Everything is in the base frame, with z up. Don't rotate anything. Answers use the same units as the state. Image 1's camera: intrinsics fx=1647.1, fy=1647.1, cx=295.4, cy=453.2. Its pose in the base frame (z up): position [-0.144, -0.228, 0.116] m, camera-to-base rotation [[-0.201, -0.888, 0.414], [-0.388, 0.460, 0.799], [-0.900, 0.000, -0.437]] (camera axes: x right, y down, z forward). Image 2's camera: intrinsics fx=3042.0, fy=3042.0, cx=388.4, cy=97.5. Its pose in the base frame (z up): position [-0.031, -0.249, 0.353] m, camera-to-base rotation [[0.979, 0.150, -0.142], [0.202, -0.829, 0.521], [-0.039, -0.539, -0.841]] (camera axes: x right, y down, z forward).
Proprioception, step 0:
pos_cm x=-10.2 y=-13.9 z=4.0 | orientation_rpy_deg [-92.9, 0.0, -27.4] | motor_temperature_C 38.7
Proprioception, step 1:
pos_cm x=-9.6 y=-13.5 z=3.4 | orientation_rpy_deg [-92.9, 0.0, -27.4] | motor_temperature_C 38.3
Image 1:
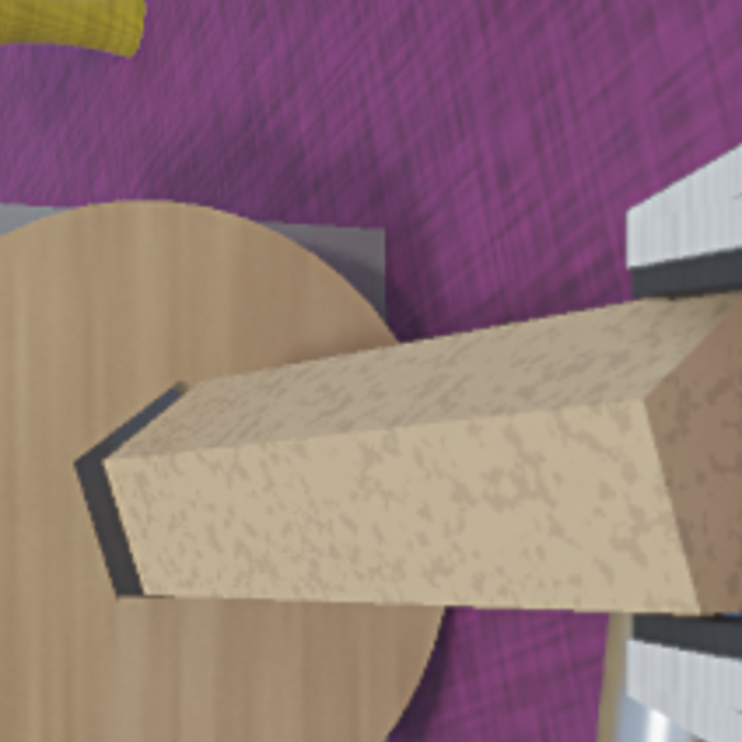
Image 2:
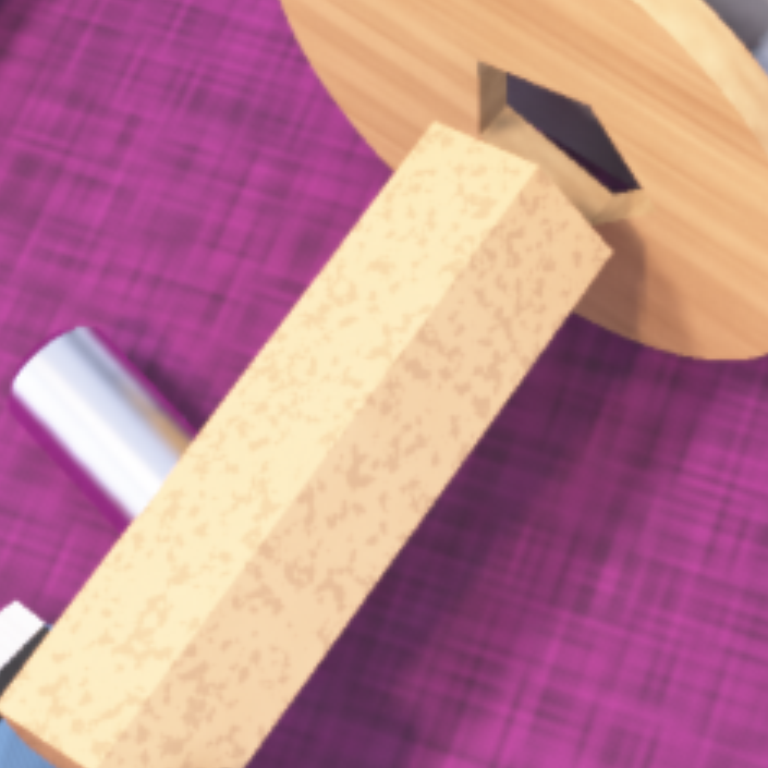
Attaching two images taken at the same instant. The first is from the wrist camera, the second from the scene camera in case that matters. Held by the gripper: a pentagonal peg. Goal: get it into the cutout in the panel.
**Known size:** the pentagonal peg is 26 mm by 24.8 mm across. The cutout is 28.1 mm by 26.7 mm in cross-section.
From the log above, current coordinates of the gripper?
x=-9.6 y=-13.5 z=3.4
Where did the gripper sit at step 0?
x=-10.2 y=-13.9 z=4.0
